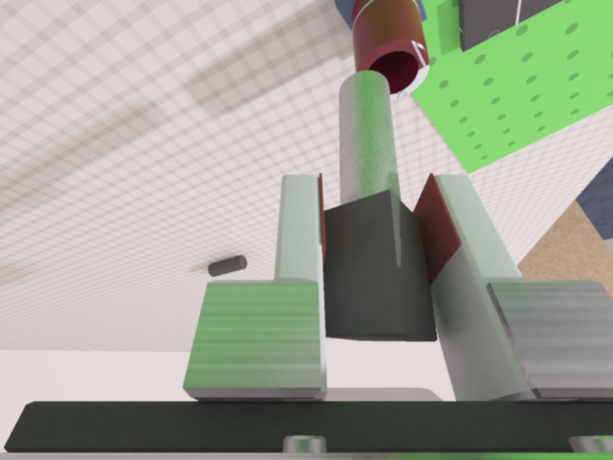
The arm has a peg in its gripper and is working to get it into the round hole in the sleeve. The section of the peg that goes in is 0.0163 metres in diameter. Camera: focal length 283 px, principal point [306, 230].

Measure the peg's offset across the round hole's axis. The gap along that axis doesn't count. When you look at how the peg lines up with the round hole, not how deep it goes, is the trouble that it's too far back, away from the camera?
No

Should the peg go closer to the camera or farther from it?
Farther

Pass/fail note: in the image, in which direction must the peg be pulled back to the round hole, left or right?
Right

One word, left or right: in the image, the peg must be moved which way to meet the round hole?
right

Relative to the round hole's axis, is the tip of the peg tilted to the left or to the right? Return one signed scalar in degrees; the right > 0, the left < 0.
1.2

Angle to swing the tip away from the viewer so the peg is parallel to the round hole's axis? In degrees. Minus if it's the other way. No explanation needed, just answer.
-3.1

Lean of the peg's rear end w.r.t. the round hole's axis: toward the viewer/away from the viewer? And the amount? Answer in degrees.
3.1 degrees toward
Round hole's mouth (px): [391, 75]
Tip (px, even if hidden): [363, 89]
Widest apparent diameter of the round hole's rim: 56 px
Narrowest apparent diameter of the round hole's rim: 40 px
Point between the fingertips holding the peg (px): [368, 204]
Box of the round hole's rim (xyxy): [365, 50, 418, 95]
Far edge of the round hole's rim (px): [392, 94]
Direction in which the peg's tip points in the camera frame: [0.04, -0.92, 0.40]
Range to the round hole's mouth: 11.9 cm
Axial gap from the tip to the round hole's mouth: 10.2 mm
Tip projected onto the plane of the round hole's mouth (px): [361, 66]
